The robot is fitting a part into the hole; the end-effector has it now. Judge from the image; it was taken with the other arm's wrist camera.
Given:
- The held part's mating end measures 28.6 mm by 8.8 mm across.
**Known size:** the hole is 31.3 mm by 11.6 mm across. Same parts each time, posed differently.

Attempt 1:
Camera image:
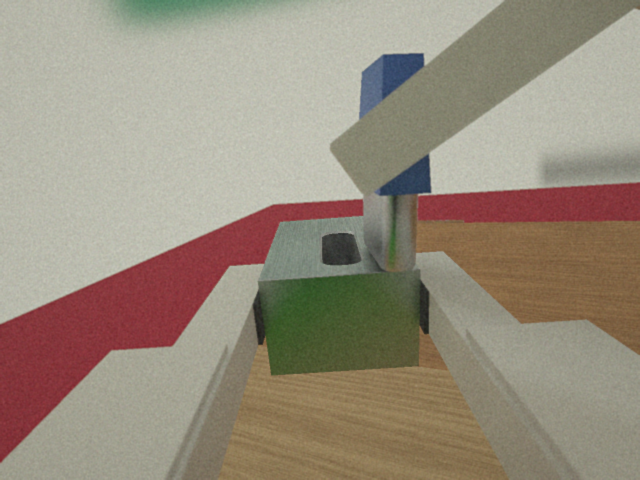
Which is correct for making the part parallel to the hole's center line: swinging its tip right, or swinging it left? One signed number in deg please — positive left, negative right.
-2
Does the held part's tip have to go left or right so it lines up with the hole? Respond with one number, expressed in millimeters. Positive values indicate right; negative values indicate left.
-14.1
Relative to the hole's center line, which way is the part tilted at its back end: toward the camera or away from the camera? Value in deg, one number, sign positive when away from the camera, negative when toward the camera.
2
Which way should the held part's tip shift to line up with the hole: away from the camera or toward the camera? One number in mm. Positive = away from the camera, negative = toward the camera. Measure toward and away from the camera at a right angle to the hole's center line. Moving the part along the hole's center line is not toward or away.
12.3
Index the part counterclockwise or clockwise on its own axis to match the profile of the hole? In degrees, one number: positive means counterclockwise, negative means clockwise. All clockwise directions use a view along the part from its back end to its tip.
-5
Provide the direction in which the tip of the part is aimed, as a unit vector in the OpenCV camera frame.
[0.04, 0.96, 0.29]

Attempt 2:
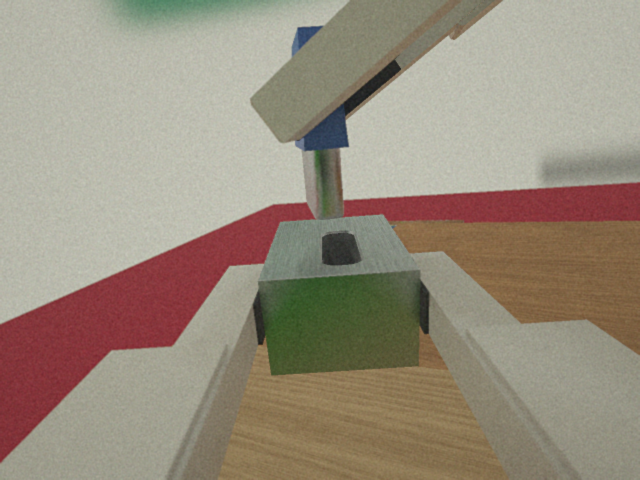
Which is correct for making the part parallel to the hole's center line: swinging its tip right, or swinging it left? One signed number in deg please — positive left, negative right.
0
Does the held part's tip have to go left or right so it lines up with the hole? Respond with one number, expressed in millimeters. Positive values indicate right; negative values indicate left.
4.3
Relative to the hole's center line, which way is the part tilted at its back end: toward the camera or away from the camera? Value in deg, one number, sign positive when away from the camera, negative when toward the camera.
1
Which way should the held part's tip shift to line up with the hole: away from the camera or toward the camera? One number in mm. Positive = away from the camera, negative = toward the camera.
-3.5
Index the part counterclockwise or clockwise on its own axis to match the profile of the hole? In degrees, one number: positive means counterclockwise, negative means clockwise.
-8
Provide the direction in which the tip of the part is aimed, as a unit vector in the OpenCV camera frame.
[0.08, 0.95, 0.31]

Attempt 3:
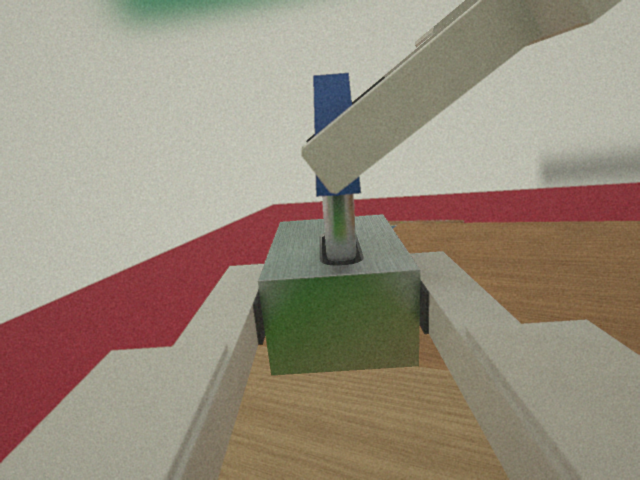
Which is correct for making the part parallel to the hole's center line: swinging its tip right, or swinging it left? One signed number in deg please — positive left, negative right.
0
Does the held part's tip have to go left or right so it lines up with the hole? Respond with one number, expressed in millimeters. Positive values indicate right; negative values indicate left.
0.0
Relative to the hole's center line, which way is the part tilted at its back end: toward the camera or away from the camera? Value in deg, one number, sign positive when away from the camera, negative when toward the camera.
0
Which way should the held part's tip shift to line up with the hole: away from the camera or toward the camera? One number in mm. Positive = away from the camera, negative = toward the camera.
0.0
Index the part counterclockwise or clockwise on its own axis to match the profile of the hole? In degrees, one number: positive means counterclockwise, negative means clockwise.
0
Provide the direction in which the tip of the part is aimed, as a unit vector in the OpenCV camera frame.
[0.07, 0.95, 0.32]

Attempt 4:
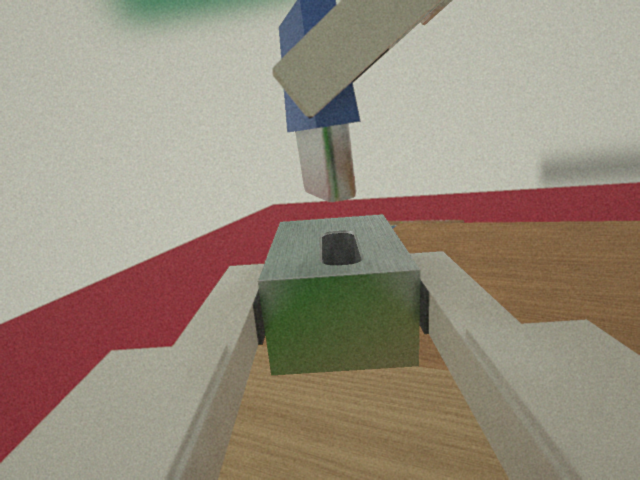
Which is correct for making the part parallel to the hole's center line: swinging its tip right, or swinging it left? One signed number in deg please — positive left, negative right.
4
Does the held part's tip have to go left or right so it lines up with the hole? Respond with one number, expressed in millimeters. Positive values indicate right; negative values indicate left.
2.5
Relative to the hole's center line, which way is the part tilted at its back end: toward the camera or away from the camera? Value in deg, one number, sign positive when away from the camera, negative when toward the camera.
1
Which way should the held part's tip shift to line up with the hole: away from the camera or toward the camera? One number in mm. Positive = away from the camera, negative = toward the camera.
-0.1
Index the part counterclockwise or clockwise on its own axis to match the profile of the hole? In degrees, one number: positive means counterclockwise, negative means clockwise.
-19
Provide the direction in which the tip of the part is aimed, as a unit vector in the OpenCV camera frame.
[0.14, 0.94, 0.30]

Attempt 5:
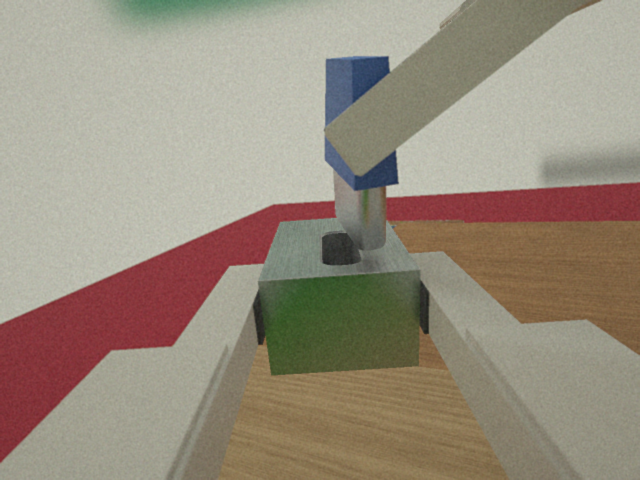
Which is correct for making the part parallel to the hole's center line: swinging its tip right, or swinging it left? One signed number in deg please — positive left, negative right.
0
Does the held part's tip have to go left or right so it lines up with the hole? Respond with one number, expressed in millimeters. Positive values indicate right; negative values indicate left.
-6.4
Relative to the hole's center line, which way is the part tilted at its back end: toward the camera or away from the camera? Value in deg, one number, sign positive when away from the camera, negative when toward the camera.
-10
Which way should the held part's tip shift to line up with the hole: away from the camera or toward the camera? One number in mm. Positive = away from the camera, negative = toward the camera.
-1.1
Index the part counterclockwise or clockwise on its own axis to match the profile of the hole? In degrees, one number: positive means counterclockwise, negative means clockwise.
-13
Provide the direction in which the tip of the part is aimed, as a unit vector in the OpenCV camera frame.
[0.08, 0.88, 0.47]
